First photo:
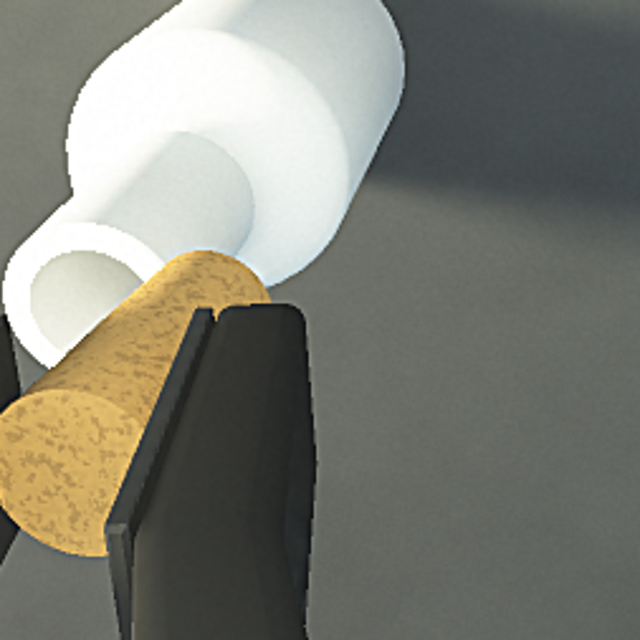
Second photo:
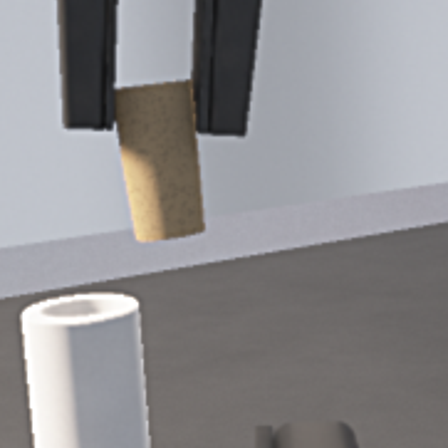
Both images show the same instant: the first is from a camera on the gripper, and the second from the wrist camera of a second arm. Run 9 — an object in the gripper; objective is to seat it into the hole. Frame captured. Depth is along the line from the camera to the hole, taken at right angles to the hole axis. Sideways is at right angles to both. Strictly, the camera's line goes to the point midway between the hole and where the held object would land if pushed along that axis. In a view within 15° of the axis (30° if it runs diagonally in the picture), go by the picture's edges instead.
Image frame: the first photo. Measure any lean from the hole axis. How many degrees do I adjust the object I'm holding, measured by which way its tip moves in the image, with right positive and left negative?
-4°

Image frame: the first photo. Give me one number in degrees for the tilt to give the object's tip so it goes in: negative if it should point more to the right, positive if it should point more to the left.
+4°

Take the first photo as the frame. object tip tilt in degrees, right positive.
4

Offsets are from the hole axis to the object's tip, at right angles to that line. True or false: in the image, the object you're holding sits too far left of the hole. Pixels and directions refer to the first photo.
False

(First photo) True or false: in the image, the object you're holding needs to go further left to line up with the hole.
True

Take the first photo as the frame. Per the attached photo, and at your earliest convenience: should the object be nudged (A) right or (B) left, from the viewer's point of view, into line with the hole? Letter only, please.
B

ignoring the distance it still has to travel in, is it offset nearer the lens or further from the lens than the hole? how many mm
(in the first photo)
nearer the lens, 16.5 mm

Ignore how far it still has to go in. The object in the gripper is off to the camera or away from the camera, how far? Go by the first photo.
To the camera, 16.5 mm.

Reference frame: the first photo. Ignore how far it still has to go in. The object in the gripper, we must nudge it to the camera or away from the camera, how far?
Away from the camera, 16.5 mm.
